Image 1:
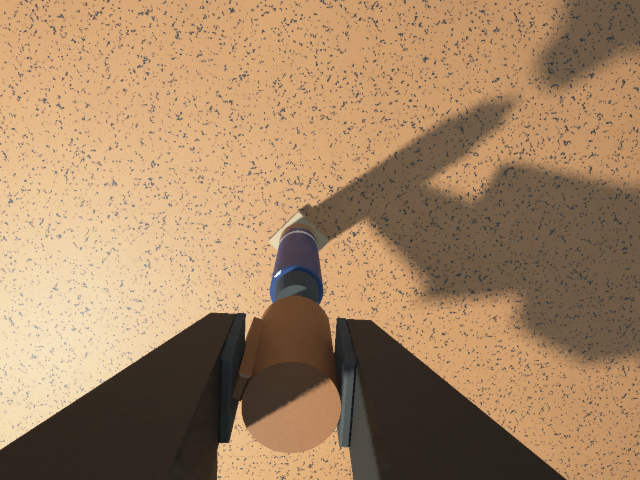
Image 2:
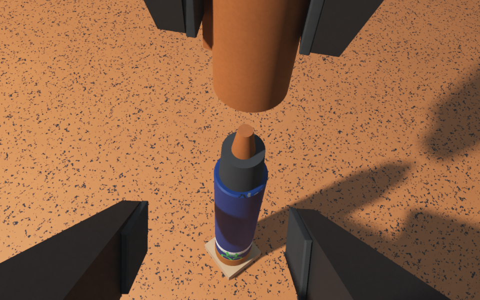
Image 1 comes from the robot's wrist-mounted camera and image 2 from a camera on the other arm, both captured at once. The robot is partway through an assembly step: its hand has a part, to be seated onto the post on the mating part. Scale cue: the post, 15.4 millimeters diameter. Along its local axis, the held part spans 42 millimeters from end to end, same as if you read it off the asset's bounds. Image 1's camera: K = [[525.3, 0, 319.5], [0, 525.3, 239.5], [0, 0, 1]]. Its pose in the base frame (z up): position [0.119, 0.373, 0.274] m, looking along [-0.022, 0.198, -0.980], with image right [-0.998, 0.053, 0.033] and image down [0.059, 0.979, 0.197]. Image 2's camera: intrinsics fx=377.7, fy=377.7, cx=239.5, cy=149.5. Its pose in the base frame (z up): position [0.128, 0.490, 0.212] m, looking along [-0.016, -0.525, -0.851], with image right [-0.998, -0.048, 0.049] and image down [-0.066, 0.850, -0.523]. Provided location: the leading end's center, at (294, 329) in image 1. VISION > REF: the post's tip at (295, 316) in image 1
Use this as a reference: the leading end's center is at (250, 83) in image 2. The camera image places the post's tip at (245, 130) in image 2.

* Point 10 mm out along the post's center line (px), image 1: (295, 328)
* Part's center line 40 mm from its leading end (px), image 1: (291, 403)
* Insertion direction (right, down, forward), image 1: [-0.03, -0.20, 0.98]
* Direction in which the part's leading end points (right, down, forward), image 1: [-0.03, -0.20, 0.98]
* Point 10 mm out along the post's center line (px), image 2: (247, 109)
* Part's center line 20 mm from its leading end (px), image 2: (257, 19)
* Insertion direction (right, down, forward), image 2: [-0.05, 0.52, 0.85]
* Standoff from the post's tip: 17.7 mm
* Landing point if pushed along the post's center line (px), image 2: (246, 123)
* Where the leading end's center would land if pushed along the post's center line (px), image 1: (295, 308)
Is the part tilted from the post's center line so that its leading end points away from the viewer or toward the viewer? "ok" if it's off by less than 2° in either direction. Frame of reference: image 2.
ok
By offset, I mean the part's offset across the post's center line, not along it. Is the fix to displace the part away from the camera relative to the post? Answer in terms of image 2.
No
